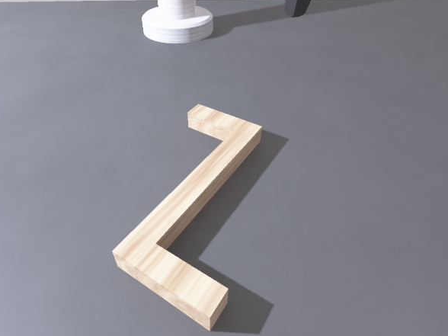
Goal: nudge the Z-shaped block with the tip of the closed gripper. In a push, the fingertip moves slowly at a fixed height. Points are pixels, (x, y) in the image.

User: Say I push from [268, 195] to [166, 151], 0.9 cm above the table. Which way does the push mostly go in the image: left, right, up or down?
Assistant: left

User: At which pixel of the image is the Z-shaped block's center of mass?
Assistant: [202, 184]

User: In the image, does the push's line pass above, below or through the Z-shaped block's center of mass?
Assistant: Above it

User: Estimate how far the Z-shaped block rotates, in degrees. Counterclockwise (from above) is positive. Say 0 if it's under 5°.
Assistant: 28
